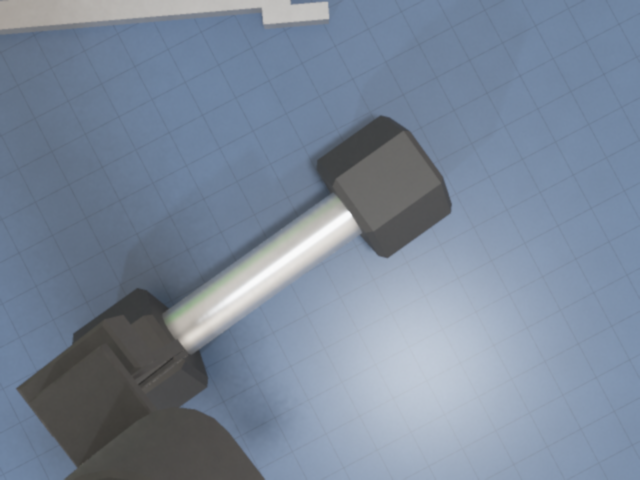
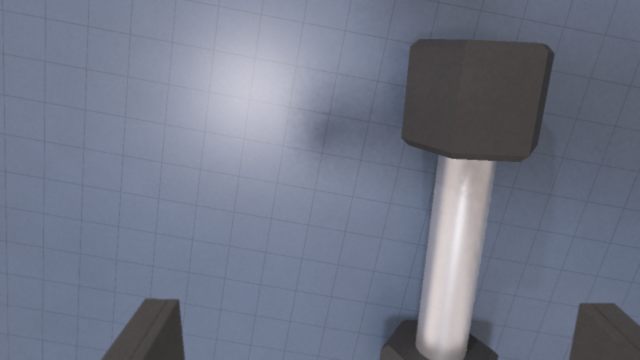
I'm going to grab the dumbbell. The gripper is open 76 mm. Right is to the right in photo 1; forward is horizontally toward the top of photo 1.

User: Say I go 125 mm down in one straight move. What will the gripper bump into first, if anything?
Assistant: The dumbbell
